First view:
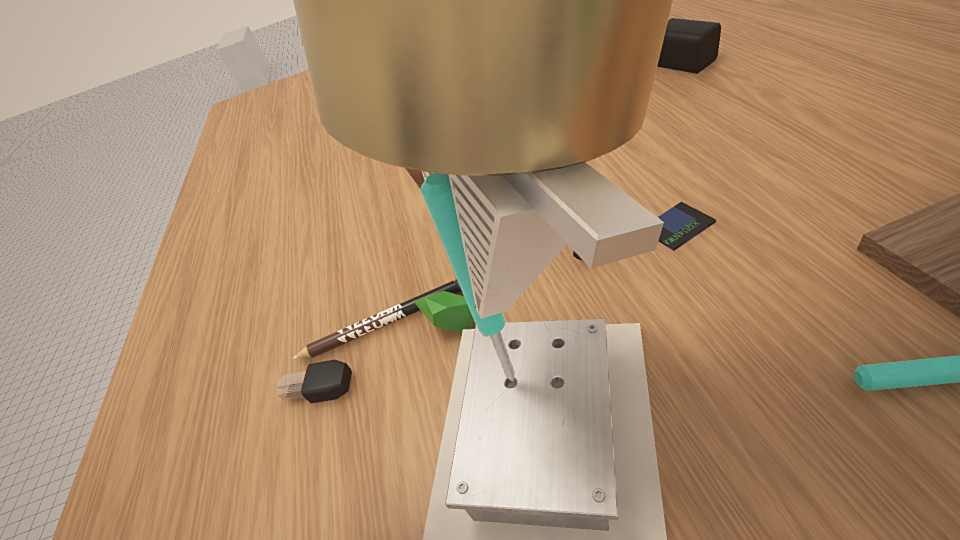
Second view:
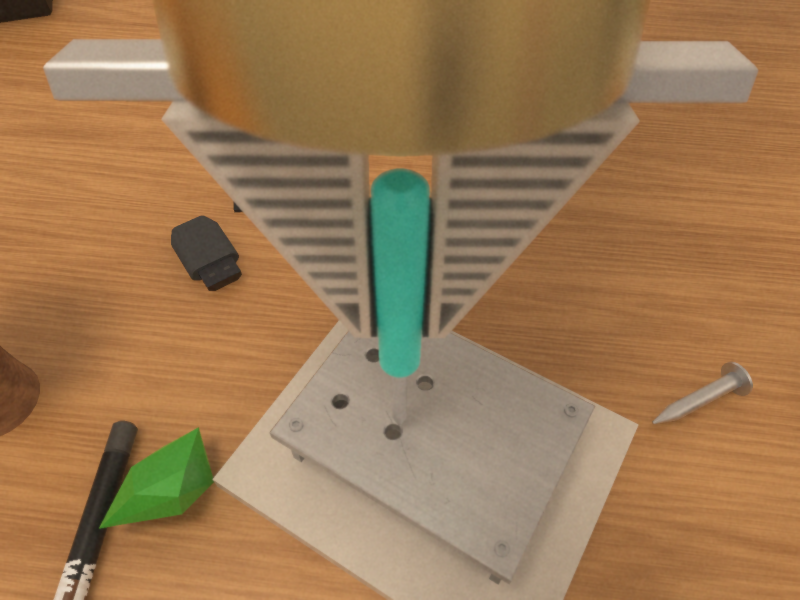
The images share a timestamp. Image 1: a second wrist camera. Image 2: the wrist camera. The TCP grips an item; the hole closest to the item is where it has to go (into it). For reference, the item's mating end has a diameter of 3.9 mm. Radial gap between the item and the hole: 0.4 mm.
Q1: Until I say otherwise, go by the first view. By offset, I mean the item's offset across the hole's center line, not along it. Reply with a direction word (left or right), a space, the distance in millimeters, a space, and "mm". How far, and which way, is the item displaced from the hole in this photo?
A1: right 1.0 mm
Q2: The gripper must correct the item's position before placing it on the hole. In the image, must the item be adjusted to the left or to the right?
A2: To the left
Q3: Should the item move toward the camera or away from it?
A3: away
